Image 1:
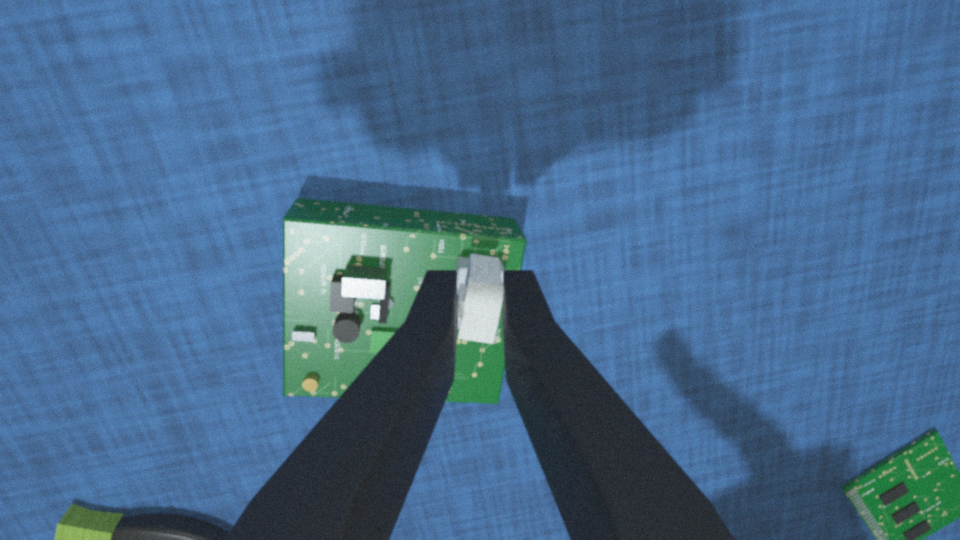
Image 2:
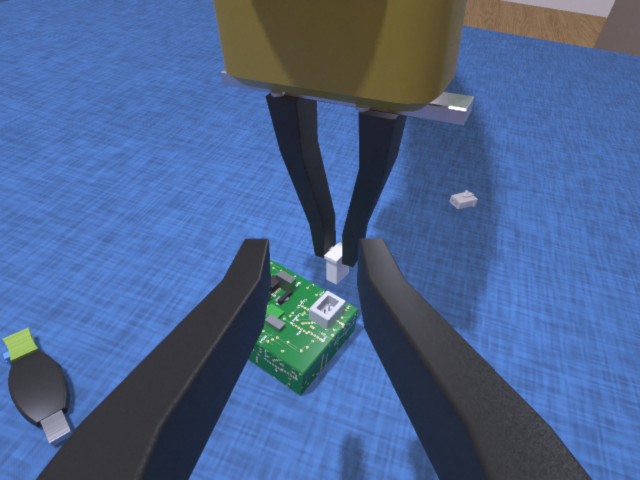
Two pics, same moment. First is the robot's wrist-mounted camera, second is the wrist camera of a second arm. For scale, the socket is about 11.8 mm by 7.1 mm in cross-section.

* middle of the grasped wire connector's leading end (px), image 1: [480, 278]
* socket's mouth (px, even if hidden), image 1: [478, 300]
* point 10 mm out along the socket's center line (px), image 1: [483, 319]
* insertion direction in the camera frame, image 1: [-0.12, -0.38, 0.92]
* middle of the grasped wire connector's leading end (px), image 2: [337, 276]
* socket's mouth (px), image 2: [327, 304]
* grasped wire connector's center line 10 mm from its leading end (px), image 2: [337, 261]
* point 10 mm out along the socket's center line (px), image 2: [329, 291]
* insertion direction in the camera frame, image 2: [-0.08, 0.76, 0.65]
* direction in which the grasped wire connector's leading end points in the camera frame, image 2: [0.02, 0.78, 0.62]
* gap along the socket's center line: 1.11 cm
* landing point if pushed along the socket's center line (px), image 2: [335, 290]
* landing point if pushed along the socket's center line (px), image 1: [475, 260]
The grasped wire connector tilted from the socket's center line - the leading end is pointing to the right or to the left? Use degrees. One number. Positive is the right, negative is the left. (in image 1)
6
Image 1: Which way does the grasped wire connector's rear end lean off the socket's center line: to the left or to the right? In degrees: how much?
left, 6 deg
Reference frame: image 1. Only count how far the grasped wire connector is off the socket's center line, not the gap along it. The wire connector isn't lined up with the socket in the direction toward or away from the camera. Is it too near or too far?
Too near
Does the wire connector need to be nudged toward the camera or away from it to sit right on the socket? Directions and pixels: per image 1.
Away from it
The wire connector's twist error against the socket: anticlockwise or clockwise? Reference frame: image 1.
The twist error is clockwise.
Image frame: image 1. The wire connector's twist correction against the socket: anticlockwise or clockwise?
The twist correction is anticlockwise.
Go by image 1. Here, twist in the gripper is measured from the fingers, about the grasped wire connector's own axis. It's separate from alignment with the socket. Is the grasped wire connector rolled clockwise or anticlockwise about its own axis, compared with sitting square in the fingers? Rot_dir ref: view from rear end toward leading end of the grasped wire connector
clockwise
